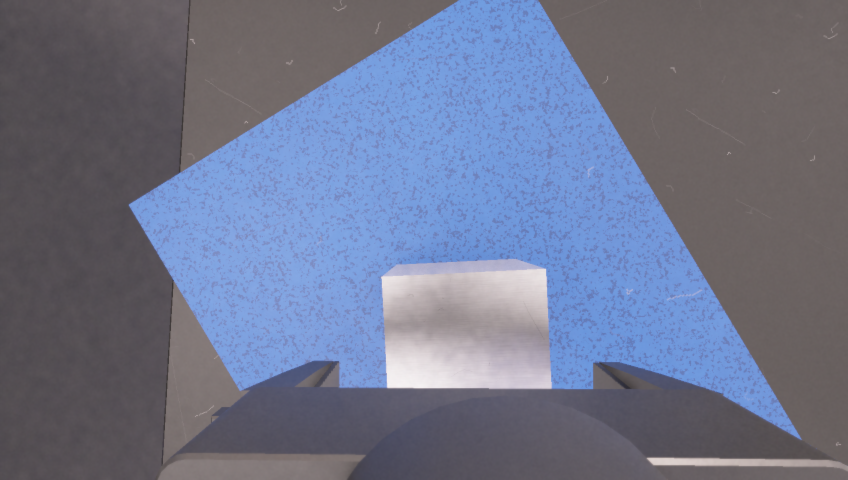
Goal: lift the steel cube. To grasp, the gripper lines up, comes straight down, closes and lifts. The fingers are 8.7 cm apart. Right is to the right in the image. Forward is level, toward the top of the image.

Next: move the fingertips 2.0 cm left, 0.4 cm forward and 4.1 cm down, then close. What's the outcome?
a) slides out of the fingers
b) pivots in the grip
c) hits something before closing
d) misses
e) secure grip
c

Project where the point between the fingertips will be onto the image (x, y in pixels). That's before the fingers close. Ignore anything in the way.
(413, 340)

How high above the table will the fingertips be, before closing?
3.8 cm

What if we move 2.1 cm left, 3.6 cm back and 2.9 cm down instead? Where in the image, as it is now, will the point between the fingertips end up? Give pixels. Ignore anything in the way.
(408, 442)

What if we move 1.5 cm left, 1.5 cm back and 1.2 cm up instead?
(421, 440)

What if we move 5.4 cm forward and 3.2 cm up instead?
(473, 223)

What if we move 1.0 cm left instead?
(435, 381)
